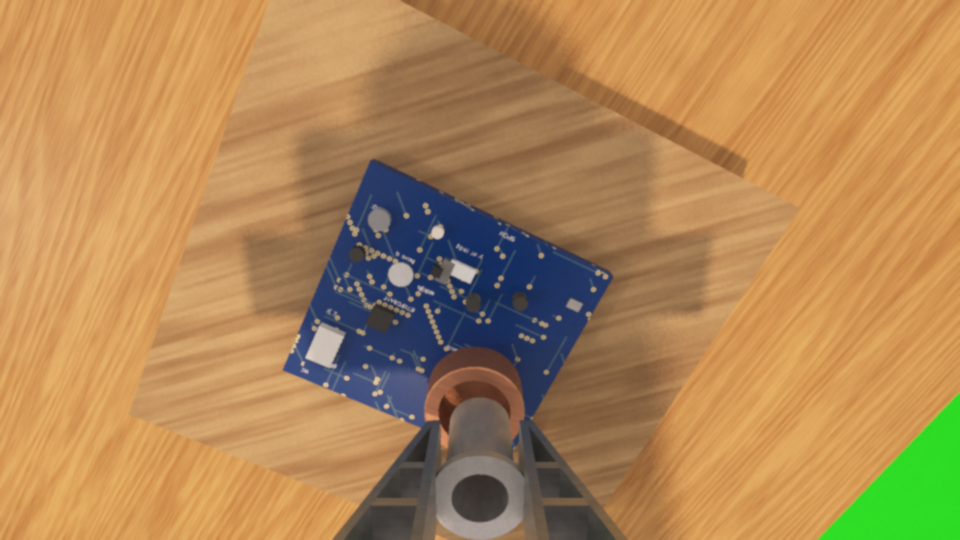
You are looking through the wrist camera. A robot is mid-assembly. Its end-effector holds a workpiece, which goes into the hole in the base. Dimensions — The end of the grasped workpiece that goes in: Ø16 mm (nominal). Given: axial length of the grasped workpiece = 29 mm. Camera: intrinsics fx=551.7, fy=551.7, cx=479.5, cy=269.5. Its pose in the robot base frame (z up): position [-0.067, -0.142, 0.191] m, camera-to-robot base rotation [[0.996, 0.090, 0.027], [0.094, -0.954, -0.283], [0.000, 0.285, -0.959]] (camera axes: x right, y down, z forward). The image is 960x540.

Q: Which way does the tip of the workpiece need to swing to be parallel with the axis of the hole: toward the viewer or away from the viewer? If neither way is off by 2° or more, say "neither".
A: neither

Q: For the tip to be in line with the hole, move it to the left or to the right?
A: Left

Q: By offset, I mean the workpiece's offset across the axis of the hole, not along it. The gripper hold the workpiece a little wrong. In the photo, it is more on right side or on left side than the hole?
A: Right side

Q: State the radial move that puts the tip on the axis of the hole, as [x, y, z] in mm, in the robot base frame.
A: [-1.6, 0.5, 0.0]

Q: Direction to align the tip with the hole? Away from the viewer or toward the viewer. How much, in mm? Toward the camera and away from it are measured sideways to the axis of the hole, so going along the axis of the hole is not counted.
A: Toward, 0.6 mm

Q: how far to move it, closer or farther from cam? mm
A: closer, 0.6 mm

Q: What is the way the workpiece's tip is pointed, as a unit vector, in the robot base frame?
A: [0.00, 0.00, -1.00]

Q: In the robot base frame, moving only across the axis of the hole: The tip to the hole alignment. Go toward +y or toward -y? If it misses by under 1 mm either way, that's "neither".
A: neither

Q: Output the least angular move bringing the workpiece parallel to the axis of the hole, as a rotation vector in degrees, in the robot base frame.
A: [0, 0, 0]

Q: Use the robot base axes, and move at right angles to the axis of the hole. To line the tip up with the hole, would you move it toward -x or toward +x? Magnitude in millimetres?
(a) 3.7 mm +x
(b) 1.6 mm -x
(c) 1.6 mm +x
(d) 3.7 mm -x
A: b

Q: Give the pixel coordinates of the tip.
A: (479, 424)

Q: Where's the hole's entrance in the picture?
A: (474, 413)

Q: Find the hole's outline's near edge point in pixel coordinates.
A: (474, 380)

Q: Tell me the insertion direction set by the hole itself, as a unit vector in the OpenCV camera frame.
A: [0.00, -0.28, 0.96]

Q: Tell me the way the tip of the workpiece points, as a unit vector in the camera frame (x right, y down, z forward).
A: [0.00, -0.28, 0.96]

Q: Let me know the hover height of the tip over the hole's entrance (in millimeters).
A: 4.3 mm

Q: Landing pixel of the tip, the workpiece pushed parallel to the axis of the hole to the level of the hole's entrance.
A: (479, 415)

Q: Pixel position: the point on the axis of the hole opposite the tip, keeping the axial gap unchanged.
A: (474, 421)
